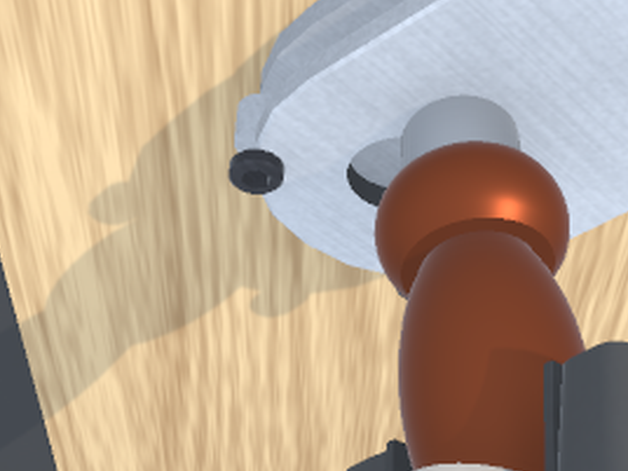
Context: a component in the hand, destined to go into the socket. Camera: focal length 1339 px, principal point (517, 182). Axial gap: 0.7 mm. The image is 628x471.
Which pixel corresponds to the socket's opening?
(405, 175)

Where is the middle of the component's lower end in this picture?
(458, 137)

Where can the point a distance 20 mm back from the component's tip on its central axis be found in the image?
(482, 296)

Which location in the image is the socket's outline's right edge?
(463, 174)

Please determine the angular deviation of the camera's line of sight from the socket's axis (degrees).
50°

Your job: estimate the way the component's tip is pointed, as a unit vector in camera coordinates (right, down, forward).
[-0.13, -0.72, 0.69]

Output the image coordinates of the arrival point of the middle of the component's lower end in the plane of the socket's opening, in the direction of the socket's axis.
(458, 131)

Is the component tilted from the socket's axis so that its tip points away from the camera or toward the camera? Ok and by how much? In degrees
Away, 4°

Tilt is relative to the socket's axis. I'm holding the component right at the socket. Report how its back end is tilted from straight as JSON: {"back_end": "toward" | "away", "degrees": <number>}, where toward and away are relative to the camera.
{"back_end": "toward", "degrees": 4}

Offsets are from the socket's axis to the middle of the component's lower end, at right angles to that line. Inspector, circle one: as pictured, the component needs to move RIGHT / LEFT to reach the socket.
Left

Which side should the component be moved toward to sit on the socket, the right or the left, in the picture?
left

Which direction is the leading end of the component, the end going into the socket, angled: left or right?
left

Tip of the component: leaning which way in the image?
Left

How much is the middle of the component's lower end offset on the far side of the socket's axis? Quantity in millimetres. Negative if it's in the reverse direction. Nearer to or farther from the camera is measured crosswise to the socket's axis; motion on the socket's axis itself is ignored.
-6.6

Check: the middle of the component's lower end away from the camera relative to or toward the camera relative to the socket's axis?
Toward
